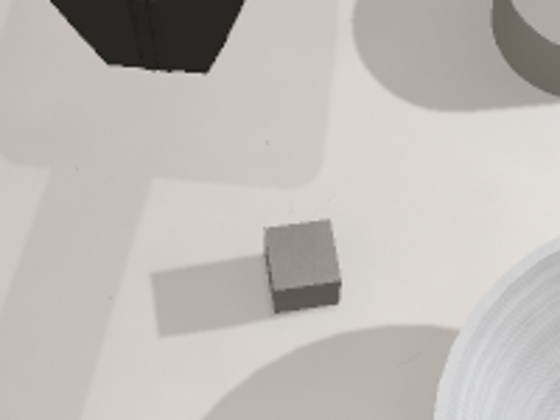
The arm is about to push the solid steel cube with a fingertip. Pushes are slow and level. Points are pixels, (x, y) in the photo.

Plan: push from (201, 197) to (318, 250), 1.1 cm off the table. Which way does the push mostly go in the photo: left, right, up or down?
right

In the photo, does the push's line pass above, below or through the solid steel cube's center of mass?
Above it

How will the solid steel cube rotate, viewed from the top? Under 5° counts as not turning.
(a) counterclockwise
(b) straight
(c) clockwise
c
